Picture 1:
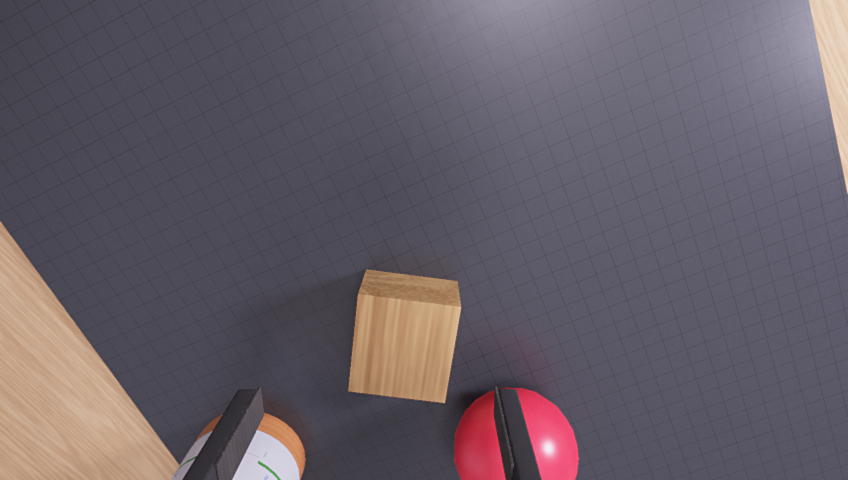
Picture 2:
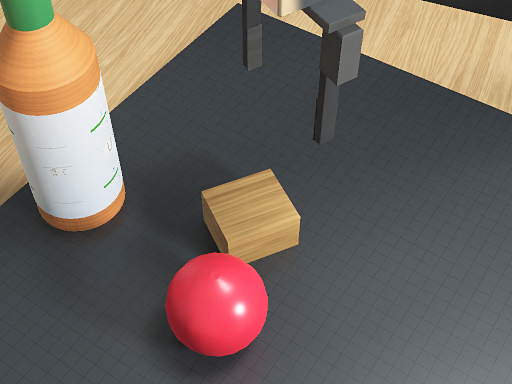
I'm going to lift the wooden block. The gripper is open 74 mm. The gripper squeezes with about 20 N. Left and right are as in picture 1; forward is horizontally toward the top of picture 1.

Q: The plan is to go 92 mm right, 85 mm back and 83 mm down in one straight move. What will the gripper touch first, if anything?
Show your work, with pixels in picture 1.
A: Path of the gripper's tip: [377, 401] to [571, 441]
Height above the table: 113 mm to 30 mm
After 122 mm, a finger hits the ball at [471, 446].
Answer: The ball
